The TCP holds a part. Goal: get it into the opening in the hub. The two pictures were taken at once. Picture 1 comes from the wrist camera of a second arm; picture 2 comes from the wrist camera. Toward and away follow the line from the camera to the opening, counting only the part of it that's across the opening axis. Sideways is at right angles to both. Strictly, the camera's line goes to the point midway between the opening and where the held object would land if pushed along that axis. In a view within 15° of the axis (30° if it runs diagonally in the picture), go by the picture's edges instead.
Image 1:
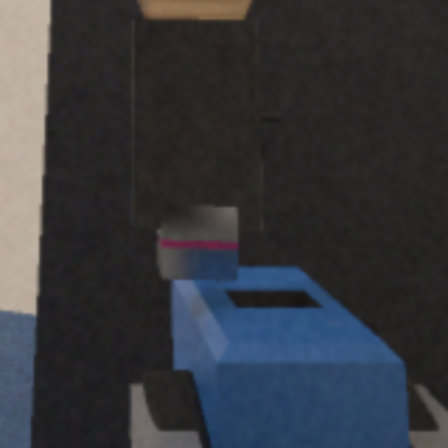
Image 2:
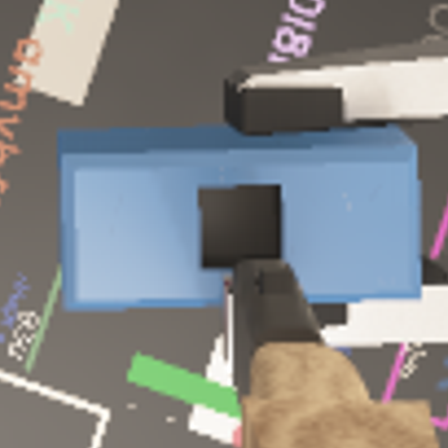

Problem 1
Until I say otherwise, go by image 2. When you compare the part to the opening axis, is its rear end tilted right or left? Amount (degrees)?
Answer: 2° left
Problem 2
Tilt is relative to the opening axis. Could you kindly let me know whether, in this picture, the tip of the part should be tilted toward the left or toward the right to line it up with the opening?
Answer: The tip should be tilted toward the left.
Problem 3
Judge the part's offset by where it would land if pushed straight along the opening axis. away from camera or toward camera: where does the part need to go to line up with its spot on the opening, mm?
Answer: toward camera, 9.8 mm
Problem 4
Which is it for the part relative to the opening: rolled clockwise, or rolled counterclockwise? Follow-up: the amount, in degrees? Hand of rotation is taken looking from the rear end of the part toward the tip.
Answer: 2° clockwise
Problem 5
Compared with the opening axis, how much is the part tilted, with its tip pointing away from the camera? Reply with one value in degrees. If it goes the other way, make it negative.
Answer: 2
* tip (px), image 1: (196, 274)
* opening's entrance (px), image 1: (271, 298)
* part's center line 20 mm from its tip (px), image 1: (194, 115)
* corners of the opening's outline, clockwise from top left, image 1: (223, 289), (304, 289), (324, 308), (236, 308)
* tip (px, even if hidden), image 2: (258, 312)
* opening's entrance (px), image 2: (241, 227)
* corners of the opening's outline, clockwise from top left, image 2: (198, 186), (281, 184), (283, 268), (200, 270)
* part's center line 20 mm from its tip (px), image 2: (277, 365)
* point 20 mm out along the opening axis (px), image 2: (265, 275)
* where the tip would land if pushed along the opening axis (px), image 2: (255, 303)
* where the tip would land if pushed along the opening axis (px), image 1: (197, 301)
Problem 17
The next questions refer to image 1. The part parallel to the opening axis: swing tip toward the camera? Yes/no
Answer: no
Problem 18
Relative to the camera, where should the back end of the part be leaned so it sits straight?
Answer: Toward the camera
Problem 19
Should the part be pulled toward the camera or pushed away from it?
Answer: pushed
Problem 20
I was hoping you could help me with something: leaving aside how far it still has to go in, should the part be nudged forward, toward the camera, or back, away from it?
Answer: back
